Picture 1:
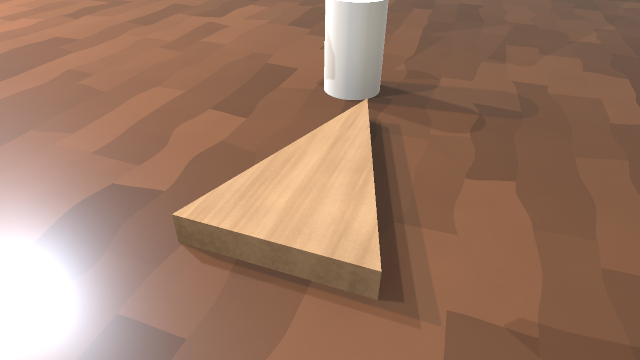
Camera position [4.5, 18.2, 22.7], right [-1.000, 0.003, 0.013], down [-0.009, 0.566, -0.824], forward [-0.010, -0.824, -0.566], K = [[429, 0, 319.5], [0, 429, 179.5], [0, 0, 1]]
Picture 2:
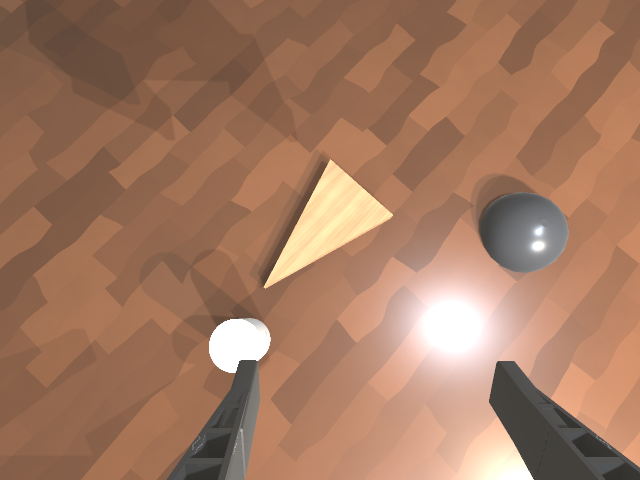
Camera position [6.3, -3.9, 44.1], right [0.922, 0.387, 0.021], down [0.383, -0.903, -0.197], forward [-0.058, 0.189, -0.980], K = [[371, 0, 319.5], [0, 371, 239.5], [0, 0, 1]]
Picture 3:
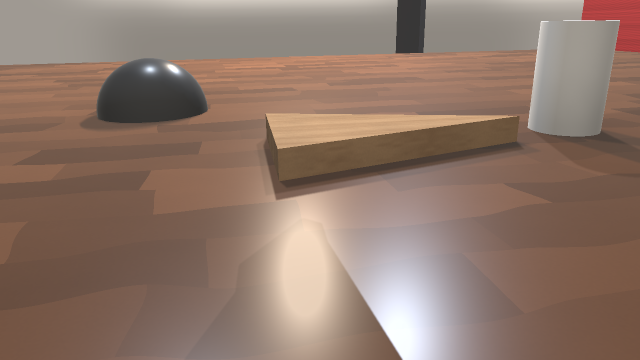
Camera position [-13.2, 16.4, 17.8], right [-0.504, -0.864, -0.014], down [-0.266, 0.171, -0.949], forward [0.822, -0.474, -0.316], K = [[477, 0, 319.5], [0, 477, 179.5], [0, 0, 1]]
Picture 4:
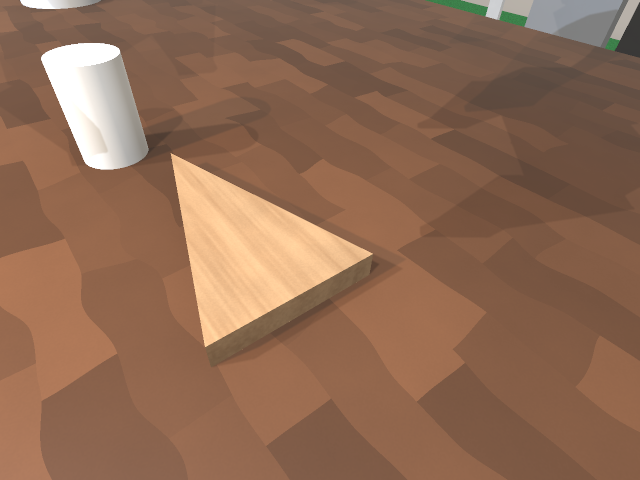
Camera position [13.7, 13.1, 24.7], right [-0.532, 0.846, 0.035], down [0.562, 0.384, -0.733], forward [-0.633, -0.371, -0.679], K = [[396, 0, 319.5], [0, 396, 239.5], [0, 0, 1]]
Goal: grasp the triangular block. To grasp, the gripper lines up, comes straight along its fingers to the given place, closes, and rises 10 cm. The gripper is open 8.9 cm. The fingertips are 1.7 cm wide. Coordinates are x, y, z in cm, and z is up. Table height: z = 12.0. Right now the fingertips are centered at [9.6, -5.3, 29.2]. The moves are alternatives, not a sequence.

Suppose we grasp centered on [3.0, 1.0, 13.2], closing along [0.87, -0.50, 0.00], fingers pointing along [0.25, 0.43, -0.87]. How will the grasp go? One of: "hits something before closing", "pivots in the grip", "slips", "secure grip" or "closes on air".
slips

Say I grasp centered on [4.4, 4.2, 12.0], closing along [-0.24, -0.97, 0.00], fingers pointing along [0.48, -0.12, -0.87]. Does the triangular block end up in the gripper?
No.

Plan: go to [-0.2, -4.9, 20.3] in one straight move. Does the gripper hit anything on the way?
No.
